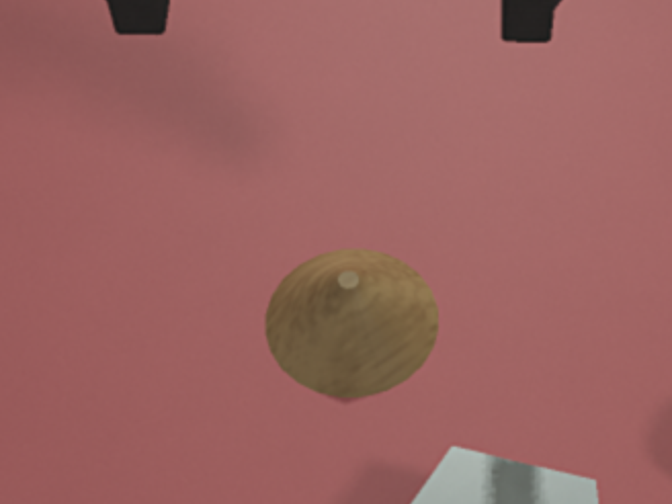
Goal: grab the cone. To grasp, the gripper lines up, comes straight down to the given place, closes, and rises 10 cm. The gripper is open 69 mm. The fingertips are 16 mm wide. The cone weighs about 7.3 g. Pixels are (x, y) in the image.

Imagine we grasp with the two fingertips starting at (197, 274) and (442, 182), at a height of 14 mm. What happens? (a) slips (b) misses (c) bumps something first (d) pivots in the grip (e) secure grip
b
